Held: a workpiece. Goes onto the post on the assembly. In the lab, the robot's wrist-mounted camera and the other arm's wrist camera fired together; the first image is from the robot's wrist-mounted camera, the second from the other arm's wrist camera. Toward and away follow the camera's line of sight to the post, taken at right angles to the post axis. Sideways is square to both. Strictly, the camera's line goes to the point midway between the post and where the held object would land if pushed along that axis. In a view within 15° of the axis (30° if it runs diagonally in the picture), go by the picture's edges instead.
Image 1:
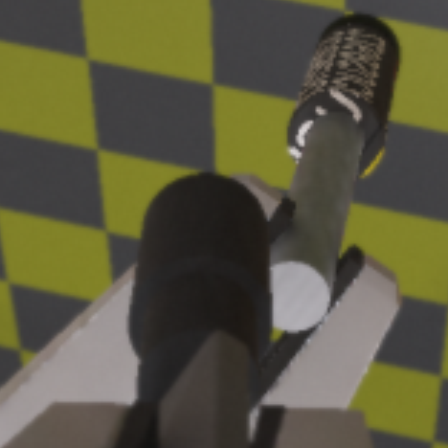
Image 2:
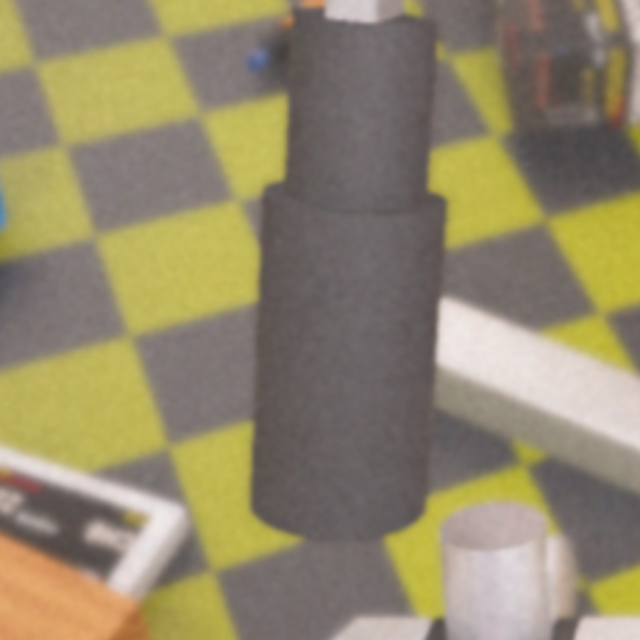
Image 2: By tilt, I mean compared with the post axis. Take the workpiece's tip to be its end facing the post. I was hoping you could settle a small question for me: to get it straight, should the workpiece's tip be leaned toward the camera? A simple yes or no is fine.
No
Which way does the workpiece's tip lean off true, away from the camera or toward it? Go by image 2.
Toward
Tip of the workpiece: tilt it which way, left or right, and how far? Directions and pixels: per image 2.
7° to the right
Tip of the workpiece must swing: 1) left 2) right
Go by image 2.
2
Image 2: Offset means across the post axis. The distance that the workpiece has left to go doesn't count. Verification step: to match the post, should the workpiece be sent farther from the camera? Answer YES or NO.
NO
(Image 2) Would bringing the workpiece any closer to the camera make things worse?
No
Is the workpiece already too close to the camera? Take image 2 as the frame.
No
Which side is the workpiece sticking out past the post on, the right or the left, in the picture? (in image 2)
left
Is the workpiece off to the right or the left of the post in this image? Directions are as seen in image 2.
The left
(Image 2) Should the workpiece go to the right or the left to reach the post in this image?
The right
